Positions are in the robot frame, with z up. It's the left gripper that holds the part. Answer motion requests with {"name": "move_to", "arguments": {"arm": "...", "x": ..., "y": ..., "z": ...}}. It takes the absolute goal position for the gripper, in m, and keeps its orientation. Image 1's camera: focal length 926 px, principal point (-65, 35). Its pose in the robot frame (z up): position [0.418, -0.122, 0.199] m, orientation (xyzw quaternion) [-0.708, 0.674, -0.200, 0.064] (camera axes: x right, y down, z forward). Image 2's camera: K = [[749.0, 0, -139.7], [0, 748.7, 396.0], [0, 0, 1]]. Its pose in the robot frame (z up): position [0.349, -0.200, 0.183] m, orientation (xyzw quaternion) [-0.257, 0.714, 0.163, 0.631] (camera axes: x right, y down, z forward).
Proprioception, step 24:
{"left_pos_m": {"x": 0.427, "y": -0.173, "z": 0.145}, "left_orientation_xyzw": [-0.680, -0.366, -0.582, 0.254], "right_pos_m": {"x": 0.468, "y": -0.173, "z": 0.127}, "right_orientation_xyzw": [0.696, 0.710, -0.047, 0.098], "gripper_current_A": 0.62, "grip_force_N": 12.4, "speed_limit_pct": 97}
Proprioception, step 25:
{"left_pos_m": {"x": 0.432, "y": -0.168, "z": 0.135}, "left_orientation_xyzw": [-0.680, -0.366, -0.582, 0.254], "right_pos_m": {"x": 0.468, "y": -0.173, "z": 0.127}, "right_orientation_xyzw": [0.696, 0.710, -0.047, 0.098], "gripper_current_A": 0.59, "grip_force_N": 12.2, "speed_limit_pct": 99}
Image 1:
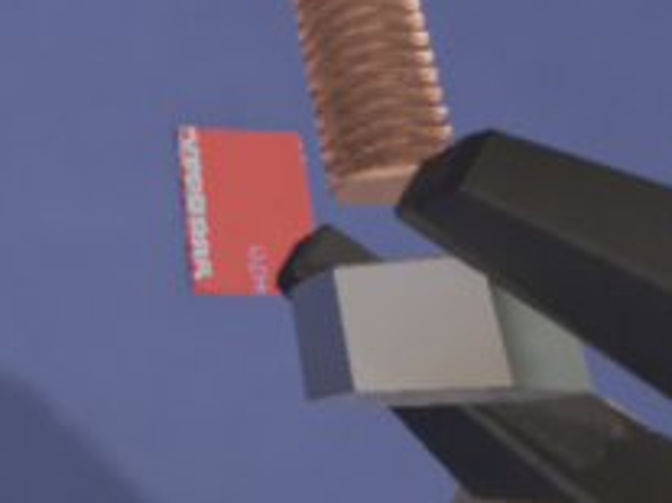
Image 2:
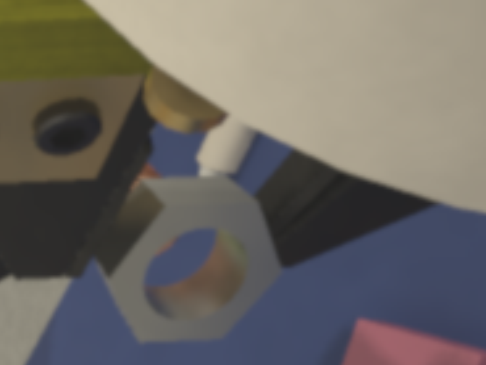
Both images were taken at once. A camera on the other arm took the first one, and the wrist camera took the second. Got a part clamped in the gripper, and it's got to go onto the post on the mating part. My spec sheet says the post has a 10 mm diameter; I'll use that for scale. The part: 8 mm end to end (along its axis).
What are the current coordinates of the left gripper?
{"x": 0.432, "y": -0.168, "z": 0.135}
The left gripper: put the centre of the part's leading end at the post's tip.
{"name": "move_to", "arguments": {"arm": "left", "x": 0.439, "y": -0.168, "z": 0.135}}
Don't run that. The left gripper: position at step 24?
{"x": 0.427, "y": -0.173, "z": 0.145}
